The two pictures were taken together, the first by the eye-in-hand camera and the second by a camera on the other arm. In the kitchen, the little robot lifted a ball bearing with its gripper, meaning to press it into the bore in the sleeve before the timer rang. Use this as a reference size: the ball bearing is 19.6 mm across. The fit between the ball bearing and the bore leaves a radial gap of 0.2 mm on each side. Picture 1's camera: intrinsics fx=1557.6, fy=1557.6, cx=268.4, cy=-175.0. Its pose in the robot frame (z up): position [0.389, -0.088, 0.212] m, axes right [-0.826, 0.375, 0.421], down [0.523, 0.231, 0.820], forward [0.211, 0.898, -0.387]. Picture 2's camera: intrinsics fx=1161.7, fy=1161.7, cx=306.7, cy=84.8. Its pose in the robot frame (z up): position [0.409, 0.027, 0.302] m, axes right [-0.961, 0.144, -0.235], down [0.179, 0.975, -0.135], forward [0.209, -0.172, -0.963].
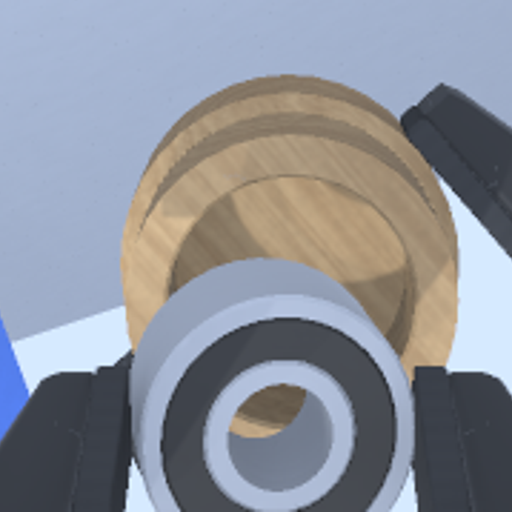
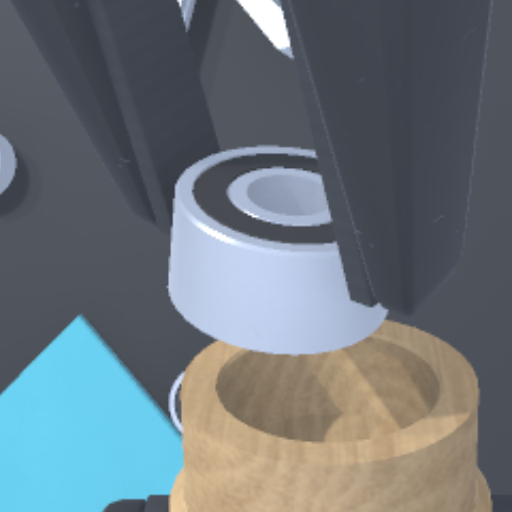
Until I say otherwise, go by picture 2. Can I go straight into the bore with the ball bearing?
Not yet. Tilt the ball bearing's tail end 7 degrees left and 7 degrees to the far side, pivoting on its leading end. Move the ball bearing 4.4 mm right and 0.9 mm to the far side. Then push it straight in.
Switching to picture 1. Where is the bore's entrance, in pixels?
(291, 301)
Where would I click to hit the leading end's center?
(258, 388)
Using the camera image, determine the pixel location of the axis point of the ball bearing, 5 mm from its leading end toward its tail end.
(269, 413)
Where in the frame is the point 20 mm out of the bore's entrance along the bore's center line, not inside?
(295, 388)
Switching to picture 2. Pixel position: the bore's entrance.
(329, 380)
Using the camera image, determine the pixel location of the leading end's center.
(279, 288)
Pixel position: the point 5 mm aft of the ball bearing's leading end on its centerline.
(284, 239)
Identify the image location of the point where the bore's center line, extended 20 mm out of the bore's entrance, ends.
(327, 172)
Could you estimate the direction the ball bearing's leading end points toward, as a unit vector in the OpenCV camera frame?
[-0.11, 0.92, 0.37]
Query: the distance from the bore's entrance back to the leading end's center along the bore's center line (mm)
9.6
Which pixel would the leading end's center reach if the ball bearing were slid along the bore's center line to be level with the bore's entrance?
(281, 386)
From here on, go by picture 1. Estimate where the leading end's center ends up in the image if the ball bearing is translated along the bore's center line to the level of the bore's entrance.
(259, 346)
